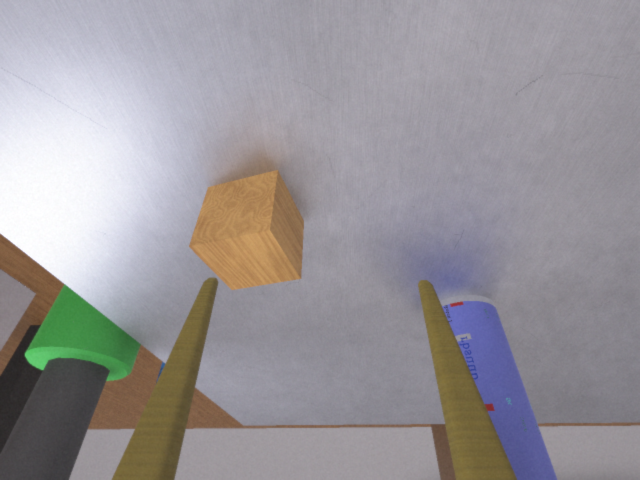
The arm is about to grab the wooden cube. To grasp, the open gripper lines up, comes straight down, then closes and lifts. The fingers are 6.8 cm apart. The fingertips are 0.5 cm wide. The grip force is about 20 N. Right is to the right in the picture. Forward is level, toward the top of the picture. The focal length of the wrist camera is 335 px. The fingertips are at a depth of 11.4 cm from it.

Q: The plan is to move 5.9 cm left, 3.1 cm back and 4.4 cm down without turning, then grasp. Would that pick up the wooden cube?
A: No

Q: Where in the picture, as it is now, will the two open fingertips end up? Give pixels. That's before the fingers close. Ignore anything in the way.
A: [130, 236] and [268, 238]

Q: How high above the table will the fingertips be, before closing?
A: 2.2 cm
